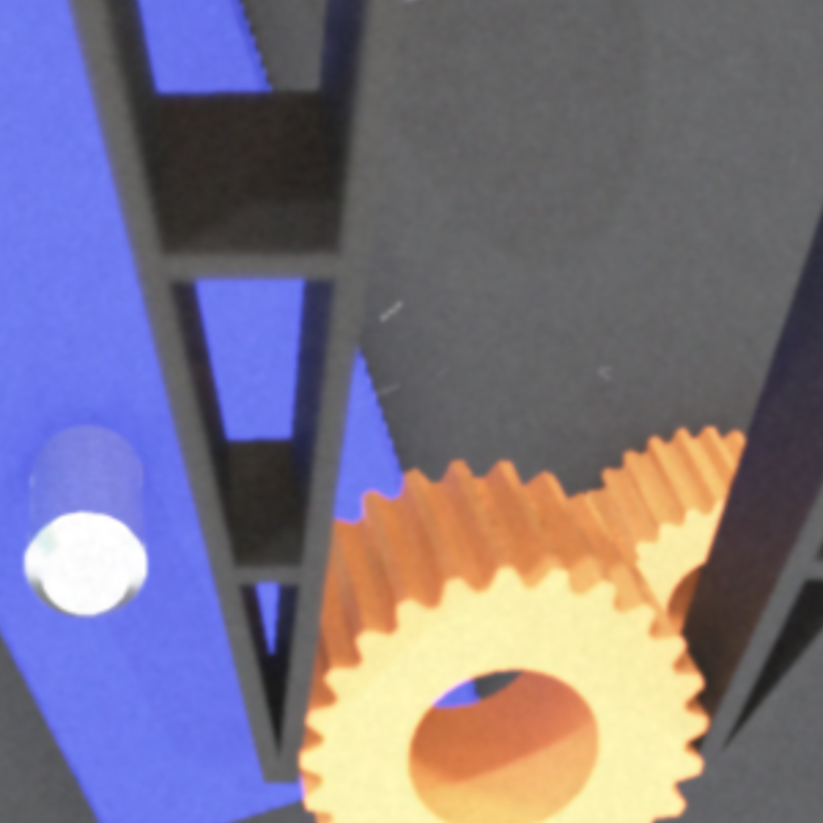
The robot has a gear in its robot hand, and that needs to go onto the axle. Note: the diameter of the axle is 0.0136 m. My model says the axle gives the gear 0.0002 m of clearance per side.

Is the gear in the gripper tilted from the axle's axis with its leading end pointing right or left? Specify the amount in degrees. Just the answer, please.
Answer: 1.3° left
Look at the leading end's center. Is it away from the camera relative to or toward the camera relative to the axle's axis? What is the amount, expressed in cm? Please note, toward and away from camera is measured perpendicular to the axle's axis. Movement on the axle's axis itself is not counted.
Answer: 2.19 cm toward
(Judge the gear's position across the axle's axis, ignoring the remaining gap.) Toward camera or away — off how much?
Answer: 21.9 mm toward the camera.
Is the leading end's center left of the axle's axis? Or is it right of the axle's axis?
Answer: right
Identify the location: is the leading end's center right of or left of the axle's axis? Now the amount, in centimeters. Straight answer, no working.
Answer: 3.43 cm right
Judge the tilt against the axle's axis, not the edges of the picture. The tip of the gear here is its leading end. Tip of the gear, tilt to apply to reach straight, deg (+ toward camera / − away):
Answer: 4.6°
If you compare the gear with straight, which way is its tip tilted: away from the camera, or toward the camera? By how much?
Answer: Away from the camera, 4.6 degrees
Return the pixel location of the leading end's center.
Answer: [457, 631]
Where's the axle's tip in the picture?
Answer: [85, 576]
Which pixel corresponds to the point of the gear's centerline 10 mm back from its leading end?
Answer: [479, 690]
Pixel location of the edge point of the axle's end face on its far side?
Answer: [91, 613]
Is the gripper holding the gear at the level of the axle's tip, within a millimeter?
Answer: no
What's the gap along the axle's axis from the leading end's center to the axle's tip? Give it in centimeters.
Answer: 5.45 cm
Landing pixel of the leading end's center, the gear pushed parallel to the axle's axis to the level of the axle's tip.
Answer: [379, 357]
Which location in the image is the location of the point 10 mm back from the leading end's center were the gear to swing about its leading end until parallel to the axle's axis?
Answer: [476, 699]
